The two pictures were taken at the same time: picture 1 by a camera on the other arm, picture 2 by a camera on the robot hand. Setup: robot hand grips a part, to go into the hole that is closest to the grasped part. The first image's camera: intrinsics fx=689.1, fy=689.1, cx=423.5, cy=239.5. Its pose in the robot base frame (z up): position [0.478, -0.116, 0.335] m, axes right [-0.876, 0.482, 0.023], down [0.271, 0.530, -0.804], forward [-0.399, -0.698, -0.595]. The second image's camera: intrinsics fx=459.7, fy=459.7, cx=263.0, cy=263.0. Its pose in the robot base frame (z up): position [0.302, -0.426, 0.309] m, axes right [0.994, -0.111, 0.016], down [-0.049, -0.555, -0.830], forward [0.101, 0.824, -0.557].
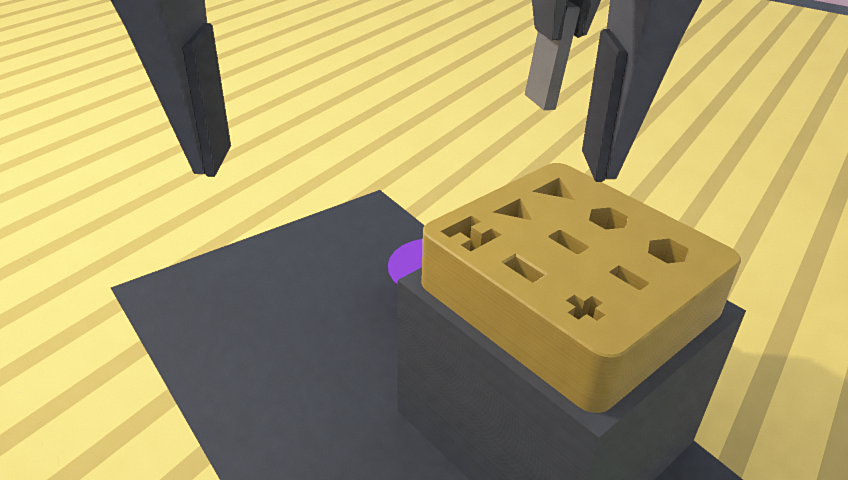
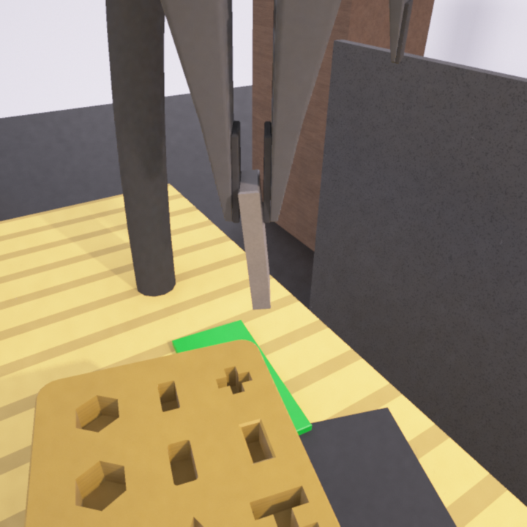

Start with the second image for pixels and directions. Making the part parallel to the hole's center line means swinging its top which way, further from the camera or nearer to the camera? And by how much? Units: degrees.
0 deg

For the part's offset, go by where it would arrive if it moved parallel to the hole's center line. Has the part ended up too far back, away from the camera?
No

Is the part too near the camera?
Yes

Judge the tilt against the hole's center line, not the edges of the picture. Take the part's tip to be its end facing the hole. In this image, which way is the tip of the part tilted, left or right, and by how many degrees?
Right, 6 degrees

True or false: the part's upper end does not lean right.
true

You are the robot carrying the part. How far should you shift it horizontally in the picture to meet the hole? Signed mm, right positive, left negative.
-1.2 mm

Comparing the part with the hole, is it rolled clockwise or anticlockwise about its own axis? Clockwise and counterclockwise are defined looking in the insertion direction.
clockwise

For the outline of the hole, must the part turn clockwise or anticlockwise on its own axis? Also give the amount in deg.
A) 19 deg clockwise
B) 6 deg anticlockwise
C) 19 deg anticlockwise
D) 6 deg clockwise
C
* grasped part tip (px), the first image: [539, 102]
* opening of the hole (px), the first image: [524, 267]
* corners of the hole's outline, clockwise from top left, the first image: [503, 261], [516, 254], [545, 273], [532, 281]
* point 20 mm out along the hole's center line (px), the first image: [529, 232]
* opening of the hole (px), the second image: [256, 440]
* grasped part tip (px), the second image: [261, 295]
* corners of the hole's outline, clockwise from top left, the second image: [240, 425], [259, 420], [273, 456], [253, 461]
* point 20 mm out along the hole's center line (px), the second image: [256, 409]
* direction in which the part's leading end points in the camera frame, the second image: [0.08, 0.83, 0.55]
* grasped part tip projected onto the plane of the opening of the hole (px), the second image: [259, 448]
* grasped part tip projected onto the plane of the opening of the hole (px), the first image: [518, 263]

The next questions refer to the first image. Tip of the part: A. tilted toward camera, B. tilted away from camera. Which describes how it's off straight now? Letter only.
A

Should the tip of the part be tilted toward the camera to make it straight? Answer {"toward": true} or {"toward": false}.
{"toward": false}
